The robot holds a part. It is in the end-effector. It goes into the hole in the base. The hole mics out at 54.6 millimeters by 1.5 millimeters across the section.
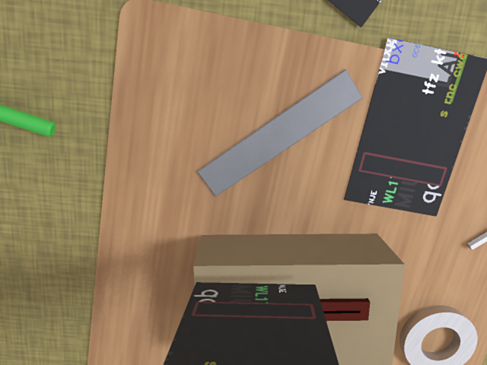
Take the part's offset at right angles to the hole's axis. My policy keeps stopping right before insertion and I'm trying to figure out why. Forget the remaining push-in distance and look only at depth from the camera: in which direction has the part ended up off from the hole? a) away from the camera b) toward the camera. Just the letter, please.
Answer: b
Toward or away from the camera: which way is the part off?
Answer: Toward the camera
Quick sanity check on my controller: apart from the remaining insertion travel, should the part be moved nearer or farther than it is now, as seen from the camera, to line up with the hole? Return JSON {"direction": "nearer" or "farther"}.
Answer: {"direction": "farther"}
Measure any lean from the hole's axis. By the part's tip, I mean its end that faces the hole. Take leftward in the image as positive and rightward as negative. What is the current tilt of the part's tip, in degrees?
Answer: -3°
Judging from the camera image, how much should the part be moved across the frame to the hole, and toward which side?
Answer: 20.0 mm toward the right
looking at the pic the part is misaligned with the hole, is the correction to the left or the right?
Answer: to the right
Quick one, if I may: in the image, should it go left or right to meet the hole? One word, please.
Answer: right
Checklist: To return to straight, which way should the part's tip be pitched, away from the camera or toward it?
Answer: The tip should be pitched 5° toward the camera.
